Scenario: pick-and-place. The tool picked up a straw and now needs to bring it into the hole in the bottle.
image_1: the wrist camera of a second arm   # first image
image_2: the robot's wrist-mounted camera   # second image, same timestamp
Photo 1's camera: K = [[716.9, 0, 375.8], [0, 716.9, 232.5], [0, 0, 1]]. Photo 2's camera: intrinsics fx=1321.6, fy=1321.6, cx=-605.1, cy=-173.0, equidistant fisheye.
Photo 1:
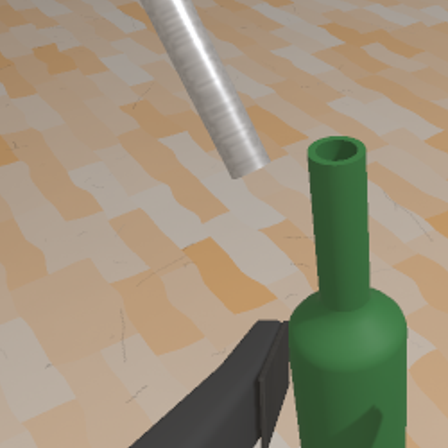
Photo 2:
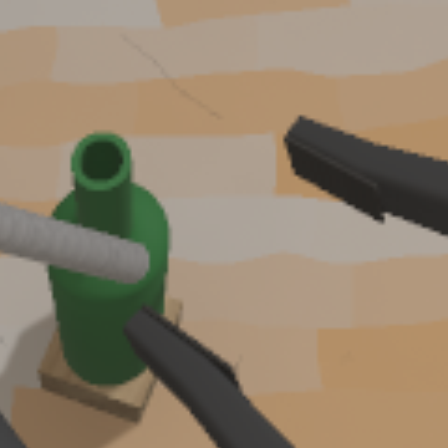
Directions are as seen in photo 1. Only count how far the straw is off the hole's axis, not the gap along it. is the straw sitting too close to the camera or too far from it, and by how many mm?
too close to the camera, 14 mm

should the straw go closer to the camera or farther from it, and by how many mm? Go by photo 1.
farther from the camera, 14 mm

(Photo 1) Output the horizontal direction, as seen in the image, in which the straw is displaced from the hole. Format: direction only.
left

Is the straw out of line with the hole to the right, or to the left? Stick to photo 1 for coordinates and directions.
left

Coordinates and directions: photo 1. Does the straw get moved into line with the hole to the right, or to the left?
right

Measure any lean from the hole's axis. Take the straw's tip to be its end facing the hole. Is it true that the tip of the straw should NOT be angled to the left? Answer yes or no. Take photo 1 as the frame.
no

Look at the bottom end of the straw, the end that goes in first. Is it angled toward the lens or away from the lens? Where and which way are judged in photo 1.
toward
